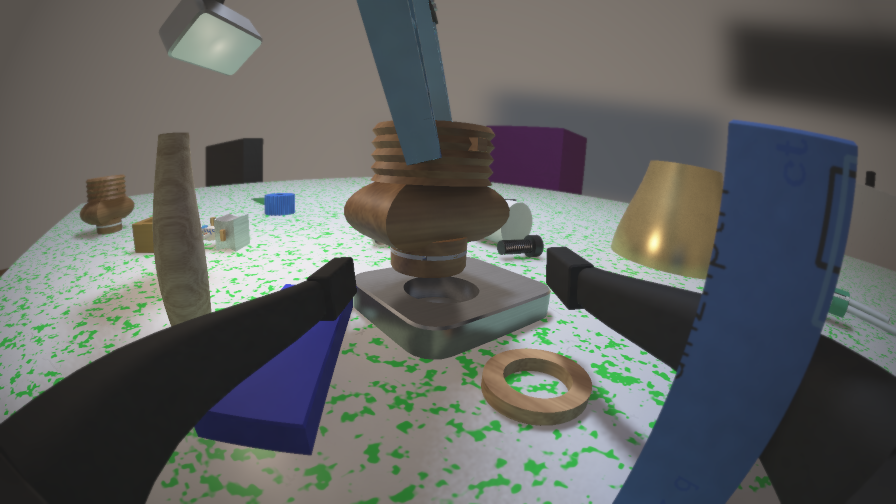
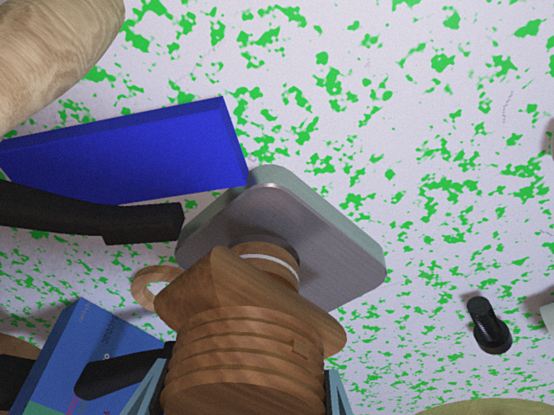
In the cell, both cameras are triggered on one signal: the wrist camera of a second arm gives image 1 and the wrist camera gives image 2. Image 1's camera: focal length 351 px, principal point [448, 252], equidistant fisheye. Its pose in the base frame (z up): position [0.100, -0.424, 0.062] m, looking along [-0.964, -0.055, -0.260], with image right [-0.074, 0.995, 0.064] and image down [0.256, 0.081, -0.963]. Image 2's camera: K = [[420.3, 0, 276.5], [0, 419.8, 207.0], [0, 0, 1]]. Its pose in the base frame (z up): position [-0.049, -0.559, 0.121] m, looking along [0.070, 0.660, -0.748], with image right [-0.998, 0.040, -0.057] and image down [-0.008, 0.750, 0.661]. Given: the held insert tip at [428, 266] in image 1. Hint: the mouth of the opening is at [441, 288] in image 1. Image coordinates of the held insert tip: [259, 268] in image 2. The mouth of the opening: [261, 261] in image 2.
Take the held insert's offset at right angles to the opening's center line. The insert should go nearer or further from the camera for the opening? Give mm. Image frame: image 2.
Further, 6 mm.
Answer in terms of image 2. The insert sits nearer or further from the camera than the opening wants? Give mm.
Nearer, 6 mm.
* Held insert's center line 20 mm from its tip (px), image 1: [429, 216]
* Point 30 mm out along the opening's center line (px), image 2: [253, 328]
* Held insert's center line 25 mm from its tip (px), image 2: [252, 326]
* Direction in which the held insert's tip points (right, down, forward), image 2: [0.06, -0.65, 0.76]
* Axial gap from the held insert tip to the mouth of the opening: 9 mm
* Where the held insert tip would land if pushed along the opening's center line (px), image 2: [261, 251]
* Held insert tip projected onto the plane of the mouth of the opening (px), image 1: [427, 286]
